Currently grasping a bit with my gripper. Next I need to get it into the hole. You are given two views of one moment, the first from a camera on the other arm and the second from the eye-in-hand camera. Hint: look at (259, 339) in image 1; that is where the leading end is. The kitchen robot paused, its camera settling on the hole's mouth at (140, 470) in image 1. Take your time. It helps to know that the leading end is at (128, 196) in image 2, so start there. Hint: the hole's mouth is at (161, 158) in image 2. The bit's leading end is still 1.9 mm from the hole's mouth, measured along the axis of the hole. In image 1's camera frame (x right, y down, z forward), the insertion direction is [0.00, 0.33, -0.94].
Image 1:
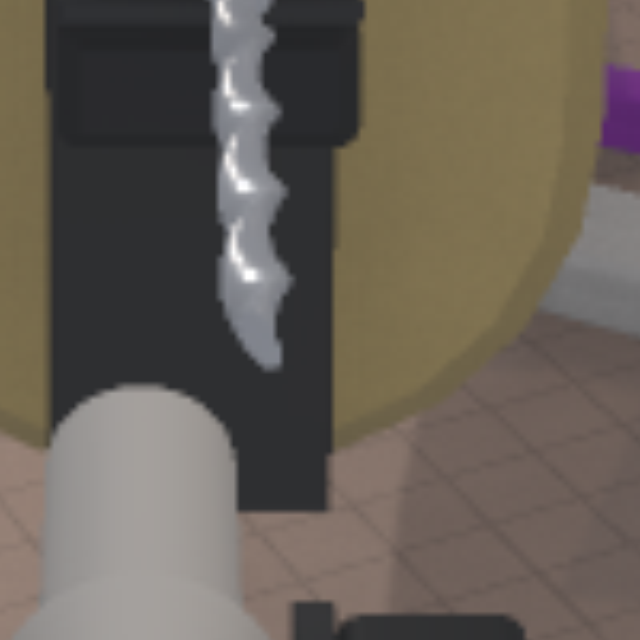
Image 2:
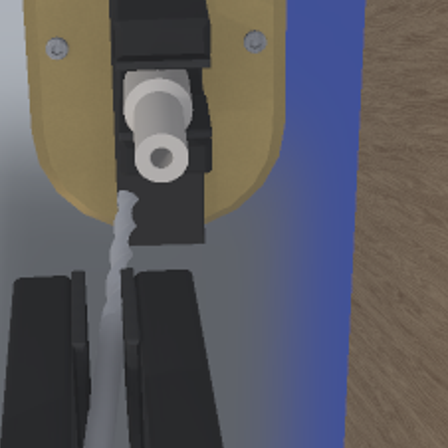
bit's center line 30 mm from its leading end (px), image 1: (241, 15)
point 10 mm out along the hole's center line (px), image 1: (140, 356)
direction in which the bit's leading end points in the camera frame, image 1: [0.00, 0.39, -0.92]
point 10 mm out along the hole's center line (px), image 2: (163, 190)
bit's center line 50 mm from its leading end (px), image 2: (101, 420)
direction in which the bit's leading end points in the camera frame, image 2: [0.06, -0.34, 0.94]
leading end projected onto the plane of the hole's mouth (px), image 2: (128, 189)
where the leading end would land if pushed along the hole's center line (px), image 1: (261, 361)
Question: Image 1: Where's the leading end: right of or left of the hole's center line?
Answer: right
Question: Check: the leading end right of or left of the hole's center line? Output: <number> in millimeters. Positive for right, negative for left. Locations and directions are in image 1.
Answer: 5.0
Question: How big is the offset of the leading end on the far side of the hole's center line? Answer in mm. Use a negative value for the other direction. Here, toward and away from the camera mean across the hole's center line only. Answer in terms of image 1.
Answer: -4.8
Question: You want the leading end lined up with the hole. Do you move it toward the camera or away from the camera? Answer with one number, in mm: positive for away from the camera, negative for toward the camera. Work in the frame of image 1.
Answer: 4.8
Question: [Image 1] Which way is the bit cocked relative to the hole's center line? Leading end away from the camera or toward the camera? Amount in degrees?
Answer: away, 3.4°
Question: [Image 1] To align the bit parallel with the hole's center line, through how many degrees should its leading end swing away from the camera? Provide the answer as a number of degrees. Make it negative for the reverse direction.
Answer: -3.4
